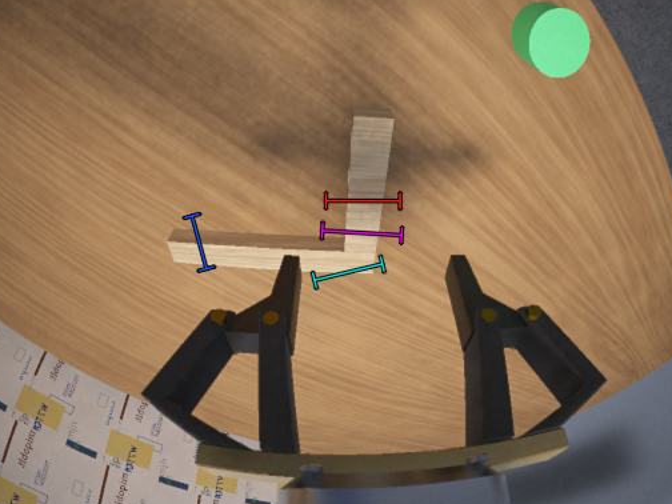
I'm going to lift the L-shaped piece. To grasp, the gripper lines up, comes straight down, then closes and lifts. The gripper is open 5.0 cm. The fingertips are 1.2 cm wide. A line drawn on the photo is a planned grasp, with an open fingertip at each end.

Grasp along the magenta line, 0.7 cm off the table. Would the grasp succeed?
Yes
